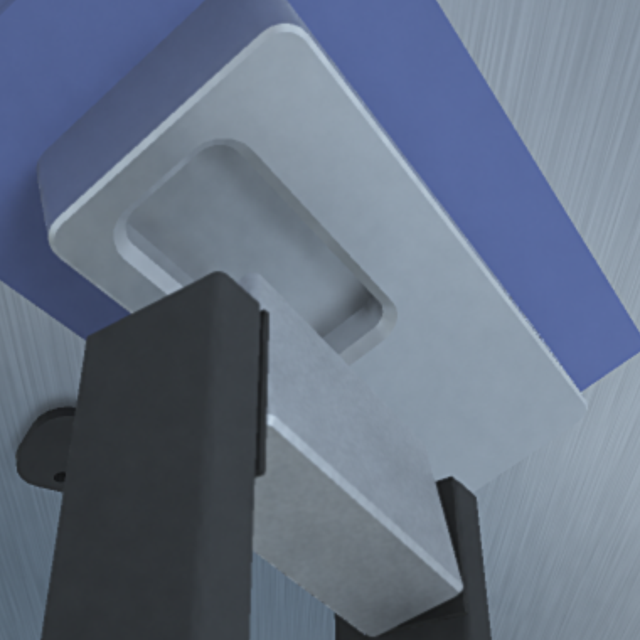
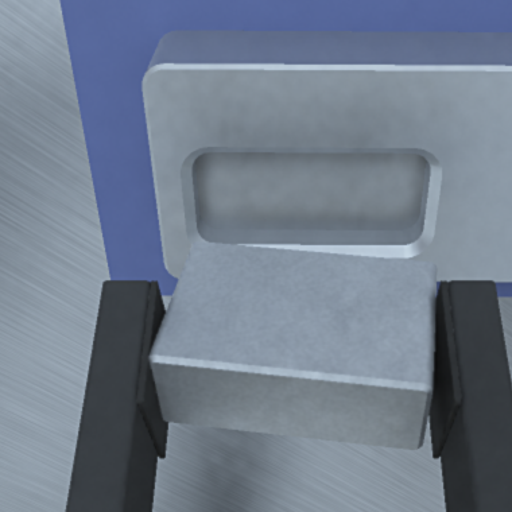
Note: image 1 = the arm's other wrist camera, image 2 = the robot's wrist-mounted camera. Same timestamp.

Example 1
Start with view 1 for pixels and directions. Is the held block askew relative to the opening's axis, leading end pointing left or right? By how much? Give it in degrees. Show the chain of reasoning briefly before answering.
Leading end at (304, 392)
20 mm back along its center line: (319, 492)
If it were straight, that would be at (346, 493)
The difference has a component of 25.1 px left
At about 7.69 px/mm, that's 25.1 / 7.69 = 3.3 mm
Its back end leans asin(3.3 / 20) = 9° that way, so its leading end points right
So: 9° right
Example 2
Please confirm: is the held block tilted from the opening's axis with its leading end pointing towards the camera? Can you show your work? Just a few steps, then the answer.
Leading end at (304, 392)
20 mm back along its center line: (319, 492)
If it were straight, that would be at (346, 493)
The difference has a component of 9.4 px towards the camera
At about 4.78 px/mm, that's 9.4 / 4.78 = 2.0 mm
Its back end leans asin(2.0 / 20) = 6° that way, so its leading end points away from the camera
So: no
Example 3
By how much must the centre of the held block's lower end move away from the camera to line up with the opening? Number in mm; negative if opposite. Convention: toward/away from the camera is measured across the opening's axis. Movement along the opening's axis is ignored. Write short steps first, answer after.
View 1: leading end at (304, 392), opening at (268, 282)
View 2: leading end at (312, 283), opening at (310, 205)
Let g be the gap along the axis, d the offset away from view 1's camera, and s the offset to the right in view 1
s ≈ -1.4 mm
In view 1 it looks 16.4 mm out along the axis: 0.62 g + 0.78 d + 0.01 s = 16.4
In view 2 it looks 0.0 mm across the axis (right is positive): 0.93 d + 0.37 s = 0.0
Solving: g = 25.8 mm, d = 0.6 mm
So: -0.6
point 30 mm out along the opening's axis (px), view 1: (321, 406)
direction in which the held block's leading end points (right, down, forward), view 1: [-0.09, -0.70, 0.71]
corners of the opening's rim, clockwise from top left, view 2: (188, 156), (434, 157), (422, 250), (197, 249)
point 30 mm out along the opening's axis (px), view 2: (312, 290)
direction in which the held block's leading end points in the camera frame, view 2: [0.15, -0.71, 0.69]
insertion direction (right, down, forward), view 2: [0.00, -0.63, 0.78]
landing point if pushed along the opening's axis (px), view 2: (310, 212)
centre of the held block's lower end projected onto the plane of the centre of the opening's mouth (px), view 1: (261, 288)
